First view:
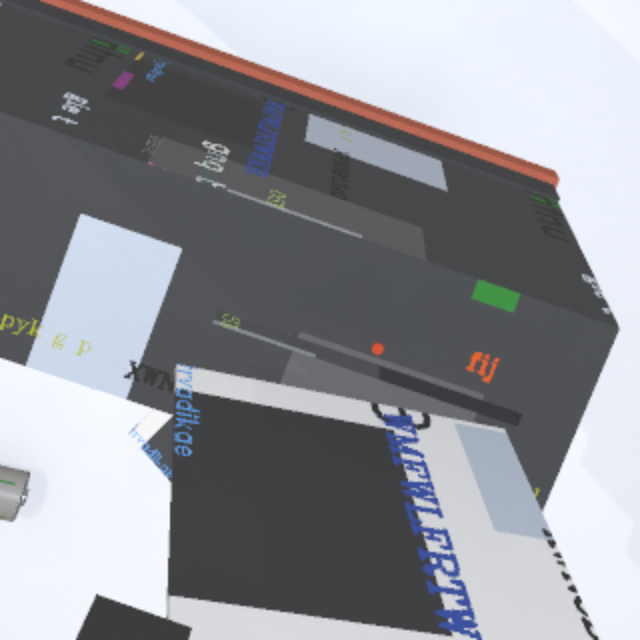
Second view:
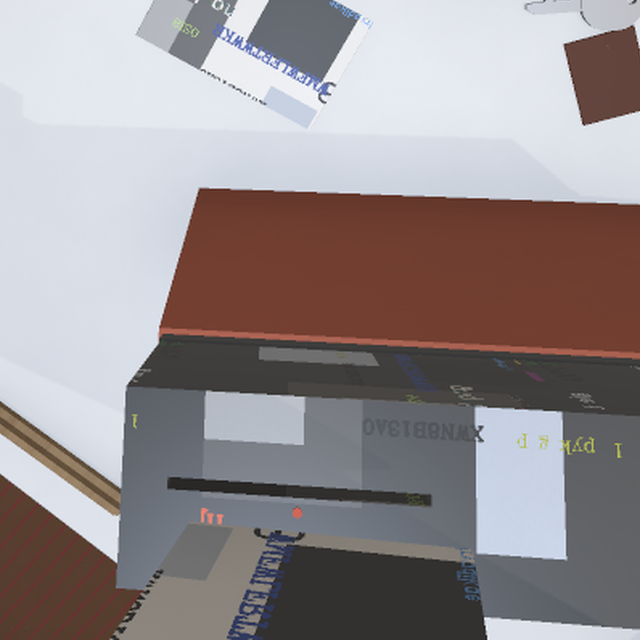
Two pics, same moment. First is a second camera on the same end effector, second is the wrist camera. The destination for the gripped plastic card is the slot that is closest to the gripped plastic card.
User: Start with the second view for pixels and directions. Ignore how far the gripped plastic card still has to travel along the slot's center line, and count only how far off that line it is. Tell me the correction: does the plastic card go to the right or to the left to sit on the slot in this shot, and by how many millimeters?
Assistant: To the left, 5 millimeters
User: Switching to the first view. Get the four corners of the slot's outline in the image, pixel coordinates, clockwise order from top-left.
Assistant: (217, 310), (522, 413), (517, 426), (212, 323)
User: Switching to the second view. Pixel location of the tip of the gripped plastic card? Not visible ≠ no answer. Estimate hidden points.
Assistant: (325, 537)
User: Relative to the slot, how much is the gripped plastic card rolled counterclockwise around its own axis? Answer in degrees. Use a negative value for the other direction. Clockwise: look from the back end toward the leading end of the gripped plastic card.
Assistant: 2
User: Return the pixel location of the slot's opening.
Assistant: (297, 491)
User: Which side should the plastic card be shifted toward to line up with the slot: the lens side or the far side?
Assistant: the lens side
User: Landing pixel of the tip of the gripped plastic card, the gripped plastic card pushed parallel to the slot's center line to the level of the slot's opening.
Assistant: (321, 506)
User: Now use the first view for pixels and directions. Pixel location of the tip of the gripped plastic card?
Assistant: (346, 399)
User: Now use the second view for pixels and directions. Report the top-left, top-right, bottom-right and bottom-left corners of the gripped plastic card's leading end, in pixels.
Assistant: (196, 521), (464, 548), (465, 553), (196, 526)
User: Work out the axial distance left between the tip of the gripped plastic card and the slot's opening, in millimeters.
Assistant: 16 mm
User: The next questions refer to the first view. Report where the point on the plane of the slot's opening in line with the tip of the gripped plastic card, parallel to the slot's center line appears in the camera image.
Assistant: (347, 346)
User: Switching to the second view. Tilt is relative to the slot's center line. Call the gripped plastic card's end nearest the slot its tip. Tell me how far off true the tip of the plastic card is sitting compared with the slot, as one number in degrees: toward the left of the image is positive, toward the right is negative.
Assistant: -9°
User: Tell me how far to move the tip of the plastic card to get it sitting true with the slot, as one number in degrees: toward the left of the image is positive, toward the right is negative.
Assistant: 9°
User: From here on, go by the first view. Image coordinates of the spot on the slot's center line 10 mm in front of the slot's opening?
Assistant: (369, 403)
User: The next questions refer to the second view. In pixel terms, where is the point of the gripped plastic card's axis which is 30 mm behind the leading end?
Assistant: (306, 613)
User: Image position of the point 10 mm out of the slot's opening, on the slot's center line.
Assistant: (299, 509)
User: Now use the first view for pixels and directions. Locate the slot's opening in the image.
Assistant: (369, 369)
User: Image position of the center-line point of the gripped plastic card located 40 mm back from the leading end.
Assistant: (393, 611)
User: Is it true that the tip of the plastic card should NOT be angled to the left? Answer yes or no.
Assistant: yes
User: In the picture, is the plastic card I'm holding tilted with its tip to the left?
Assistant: Yes
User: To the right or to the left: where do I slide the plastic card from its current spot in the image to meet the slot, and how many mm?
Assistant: To the right, 4 mm
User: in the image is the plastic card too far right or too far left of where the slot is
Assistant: too far left
